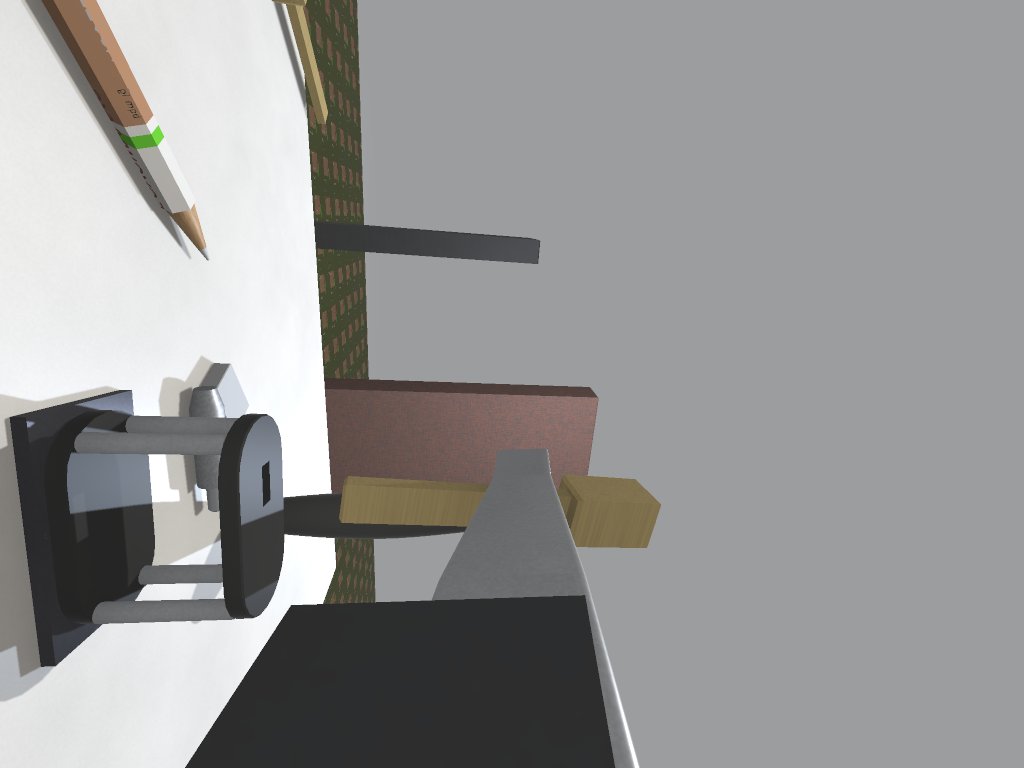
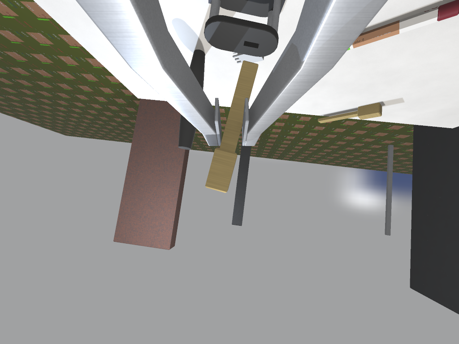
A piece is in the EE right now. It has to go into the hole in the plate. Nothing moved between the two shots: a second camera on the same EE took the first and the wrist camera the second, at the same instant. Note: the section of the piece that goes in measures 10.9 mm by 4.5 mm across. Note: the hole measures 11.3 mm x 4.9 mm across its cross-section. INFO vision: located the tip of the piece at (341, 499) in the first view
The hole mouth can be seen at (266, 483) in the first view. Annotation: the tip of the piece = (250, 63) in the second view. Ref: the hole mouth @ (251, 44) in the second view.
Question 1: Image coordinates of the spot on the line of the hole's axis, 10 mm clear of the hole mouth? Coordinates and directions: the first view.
(305, 483)
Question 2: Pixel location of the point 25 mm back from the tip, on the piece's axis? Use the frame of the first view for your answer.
(439, 503)
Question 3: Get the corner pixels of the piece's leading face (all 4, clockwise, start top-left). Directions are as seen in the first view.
(344, 480), (340, 512), (339, 518), (343, 485)
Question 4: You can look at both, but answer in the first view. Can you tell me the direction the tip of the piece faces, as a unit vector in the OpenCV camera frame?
[-0.94, -0.13, -0.31]
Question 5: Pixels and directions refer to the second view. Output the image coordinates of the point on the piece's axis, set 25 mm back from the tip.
(241, 98)
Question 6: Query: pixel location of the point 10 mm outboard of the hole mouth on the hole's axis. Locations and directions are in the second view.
(249, 57)
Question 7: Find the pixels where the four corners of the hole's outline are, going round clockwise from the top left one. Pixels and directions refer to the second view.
(244, 40), (259, 43), (257, 48), (243, 45)
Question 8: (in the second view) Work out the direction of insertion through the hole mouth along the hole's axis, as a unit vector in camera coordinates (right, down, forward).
[0.13, -0.99, 0.12]
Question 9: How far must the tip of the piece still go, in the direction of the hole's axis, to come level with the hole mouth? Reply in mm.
22.0 mm
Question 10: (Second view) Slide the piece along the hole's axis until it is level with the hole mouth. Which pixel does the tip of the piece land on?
(254, 34)
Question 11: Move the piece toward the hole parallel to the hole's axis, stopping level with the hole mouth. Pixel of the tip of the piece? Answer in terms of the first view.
(249, 499)
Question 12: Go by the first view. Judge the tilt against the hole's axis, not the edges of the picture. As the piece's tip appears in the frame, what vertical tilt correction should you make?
Tip tilted down
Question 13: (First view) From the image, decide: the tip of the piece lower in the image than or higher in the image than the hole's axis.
lower
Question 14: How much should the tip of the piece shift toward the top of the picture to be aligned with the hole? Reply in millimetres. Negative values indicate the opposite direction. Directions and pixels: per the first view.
3.9
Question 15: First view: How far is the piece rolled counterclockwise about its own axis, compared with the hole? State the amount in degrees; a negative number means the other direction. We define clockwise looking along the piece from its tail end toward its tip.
7.1
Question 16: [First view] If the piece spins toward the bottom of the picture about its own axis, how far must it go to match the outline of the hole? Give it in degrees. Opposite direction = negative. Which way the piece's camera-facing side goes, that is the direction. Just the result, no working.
-7.1
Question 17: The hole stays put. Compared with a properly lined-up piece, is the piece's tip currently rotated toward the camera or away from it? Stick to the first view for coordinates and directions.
The tip is rotated 11.7° toward the camera.
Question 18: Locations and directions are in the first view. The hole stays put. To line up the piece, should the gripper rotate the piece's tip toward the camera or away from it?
Rotate the tip 11.7° away from the camera.
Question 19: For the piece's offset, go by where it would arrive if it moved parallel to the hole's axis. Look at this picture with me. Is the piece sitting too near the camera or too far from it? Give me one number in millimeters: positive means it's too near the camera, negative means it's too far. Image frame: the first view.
+9.5 mm
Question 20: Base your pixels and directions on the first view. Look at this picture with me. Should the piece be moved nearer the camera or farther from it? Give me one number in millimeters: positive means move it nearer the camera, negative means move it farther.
-9.5 mm
